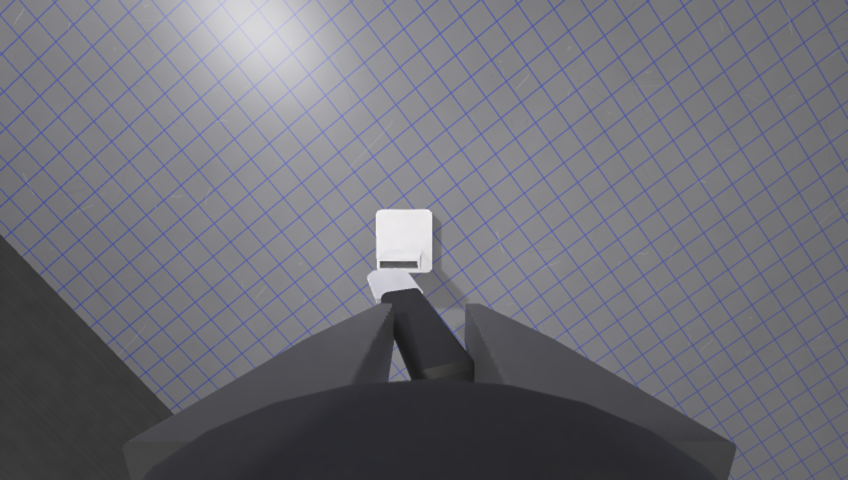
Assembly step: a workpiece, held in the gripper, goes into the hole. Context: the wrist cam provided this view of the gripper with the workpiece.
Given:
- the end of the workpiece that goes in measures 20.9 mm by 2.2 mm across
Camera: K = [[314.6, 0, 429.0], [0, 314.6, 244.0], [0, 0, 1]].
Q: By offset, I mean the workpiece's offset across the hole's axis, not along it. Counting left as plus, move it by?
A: -5.9 mm
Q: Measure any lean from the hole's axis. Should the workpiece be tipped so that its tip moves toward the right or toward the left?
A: Its tip should move toward the right.
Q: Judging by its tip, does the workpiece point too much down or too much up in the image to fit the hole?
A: up
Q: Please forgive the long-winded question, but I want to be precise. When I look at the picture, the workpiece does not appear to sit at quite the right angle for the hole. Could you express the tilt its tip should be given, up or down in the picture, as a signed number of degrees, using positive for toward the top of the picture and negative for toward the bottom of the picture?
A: -7°
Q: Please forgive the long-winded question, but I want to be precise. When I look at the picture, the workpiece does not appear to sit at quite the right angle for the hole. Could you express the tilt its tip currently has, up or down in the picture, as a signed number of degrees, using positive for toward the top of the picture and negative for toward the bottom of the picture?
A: +7°
